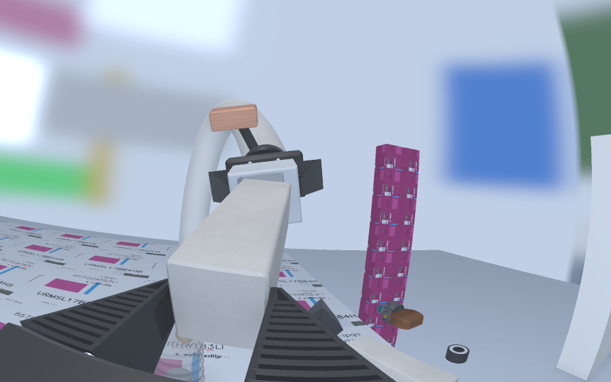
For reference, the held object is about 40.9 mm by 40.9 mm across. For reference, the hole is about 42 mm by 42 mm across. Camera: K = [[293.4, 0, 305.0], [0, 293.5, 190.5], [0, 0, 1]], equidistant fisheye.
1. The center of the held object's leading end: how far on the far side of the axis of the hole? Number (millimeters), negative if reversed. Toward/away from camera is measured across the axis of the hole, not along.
0
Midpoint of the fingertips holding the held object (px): (223, 299)
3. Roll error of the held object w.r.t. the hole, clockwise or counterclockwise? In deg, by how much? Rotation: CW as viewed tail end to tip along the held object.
10° clockwise
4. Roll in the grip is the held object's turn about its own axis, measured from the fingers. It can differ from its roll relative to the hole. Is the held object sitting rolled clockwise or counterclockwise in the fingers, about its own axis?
Clockwise
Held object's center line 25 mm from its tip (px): (261, 213)
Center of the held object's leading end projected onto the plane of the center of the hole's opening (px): (265, 198)
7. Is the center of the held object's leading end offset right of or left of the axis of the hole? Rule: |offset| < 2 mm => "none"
Right
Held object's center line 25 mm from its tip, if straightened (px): (265, 213)
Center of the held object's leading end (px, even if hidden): (265, 203)
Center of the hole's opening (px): (262, 197)
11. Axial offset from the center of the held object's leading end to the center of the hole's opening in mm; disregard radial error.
Unclear at this size: roughly 0 to 26 mm. A closer look would settle it.
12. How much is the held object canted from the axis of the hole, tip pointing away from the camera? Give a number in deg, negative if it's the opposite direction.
-1
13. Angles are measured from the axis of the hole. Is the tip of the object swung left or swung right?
It's swung right.
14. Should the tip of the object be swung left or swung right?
It should be swung left.
